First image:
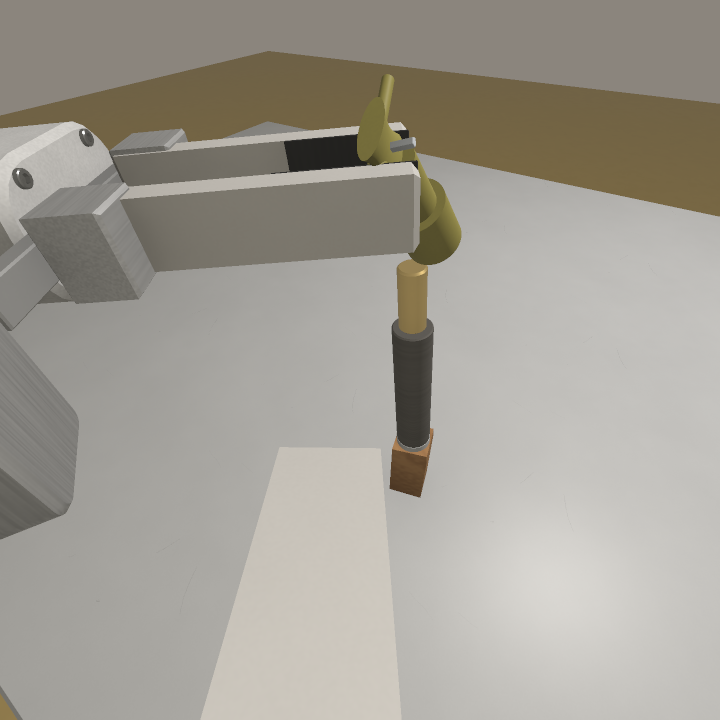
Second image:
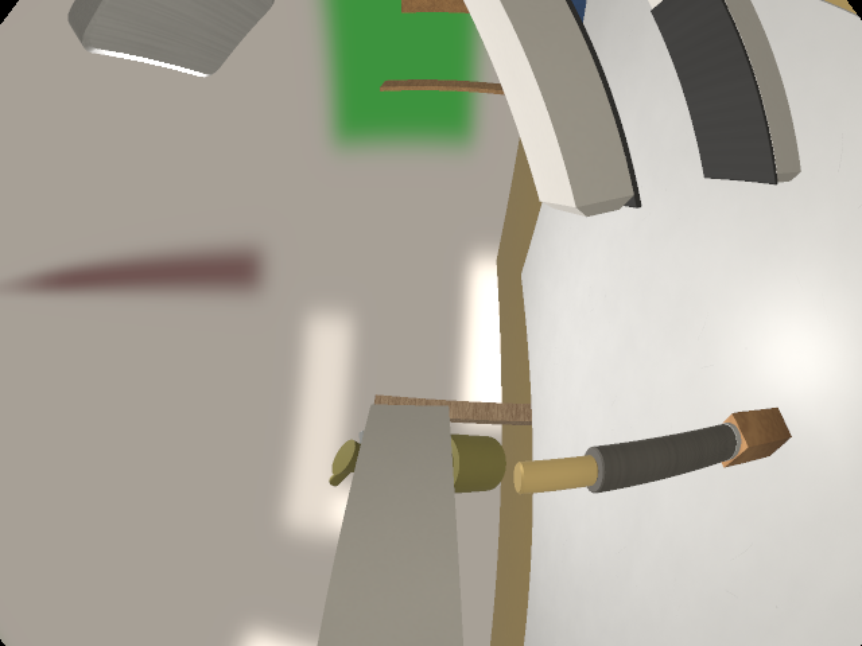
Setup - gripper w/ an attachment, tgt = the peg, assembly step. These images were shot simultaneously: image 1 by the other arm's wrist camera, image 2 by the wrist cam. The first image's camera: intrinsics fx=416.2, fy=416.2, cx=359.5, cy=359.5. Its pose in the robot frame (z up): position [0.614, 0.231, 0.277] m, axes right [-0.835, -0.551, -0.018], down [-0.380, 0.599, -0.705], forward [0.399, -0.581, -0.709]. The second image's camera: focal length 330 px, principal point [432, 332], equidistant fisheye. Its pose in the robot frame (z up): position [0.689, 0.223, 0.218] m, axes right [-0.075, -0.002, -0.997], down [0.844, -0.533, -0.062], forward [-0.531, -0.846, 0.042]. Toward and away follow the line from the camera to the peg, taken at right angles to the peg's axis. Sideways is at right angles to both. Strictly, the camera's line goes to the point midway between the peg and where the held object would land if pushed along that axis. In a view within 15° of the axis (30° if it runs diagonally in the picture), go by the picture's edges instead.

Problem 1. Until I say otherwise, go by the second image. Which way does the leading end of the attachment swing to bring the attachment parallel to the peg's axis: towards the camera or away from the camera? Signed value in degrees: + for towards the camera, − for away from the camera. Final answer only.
34
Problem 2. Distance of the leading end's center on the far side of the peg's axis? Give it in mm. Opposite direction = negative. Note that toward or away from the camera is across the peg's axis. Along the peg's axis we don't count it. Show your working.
The second image: leading end at [486, 463], peg at [517, 478]
The first image: leading end at [433, 240], peg at [412, 266]
Let g be the gap along the axis, d the offset away from the second image's camera, and s the offset downward in the second image
s ≈ -5.9 mm
In the second image it looks 11.0 mm out along the axis: 0.96 g + 0.26 d + 0.01 s = 11.0
In the first image it looks 7.7 mm across the axis (right is positive): 0.59 d - 0.81 s = 7.7
Solving: g = 10.2 mm, d = 5.0 mm
So: 5.0
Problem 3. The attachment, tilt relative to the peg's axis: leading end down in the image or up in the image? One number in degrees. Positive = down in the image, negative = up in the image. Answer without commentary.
0
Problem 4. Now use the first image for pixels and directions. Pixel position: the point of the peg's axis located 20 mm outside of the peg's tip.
[411, 215]
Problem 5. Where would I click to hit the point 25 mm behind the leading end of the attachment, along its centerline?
[409, 197]
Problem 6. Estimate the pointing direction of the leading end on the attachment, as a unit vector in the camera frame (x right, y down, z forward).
[0.45, 0.28, 0.85]
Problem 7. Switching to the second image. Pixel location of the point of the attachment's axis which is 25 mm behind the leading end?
[428, 463]
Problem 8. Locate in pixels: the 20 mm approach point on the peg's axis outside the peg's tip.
[460, 480]
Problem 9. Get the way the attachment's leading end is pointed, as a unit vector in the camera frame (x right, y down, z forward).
[0.82, 0.24, 0.52]
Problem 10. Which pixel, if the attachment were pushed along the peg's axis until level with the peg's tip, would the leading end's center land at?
[513, 462]
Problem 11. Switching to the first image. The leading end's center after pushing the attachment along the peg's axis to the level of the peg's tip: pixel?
[432, 264]
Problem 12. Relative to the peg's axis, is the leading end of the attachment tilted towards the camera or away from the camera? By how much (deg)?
29° away
